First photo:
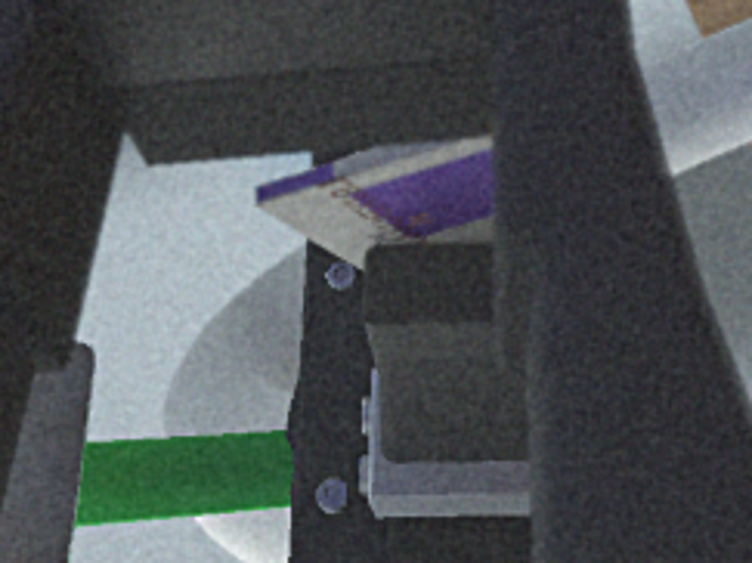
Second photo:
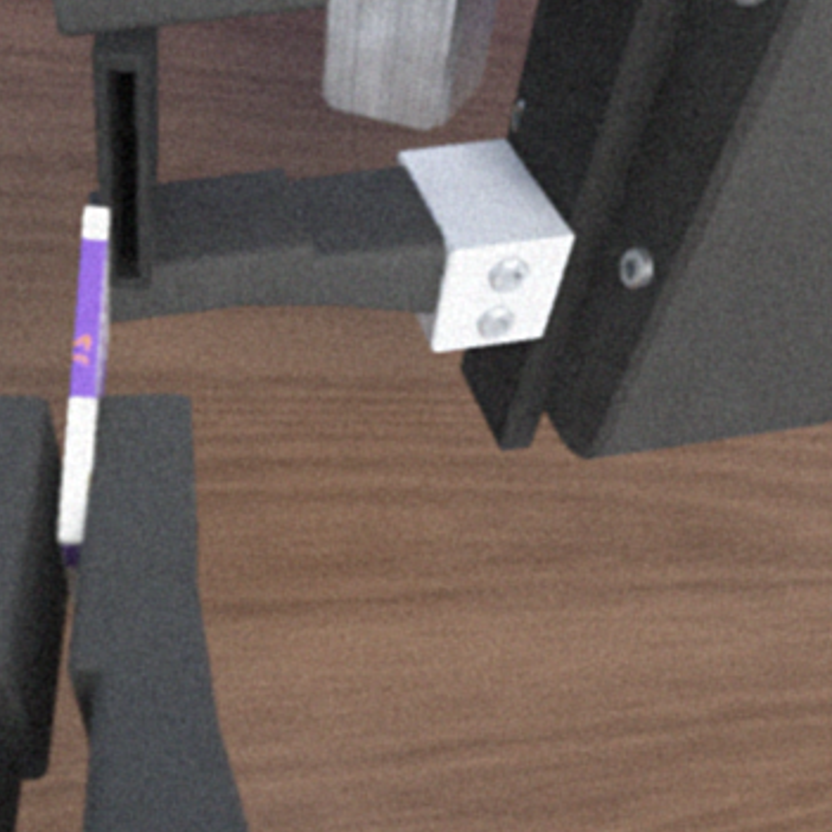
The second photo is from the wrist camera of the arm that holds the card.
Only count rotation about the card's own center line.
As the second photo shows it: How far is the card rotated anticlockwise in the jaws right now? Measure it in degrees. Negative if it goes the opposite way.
-8
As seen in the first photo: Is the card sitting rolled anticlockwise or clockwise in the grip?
Anticlockwise
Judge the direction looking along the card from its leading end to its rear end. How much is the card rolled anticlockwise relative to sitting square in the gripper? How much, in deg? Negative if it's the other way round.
8
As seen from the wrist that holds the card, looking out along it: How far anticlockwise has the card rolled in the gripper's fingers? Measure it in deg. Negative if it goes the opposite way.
-8
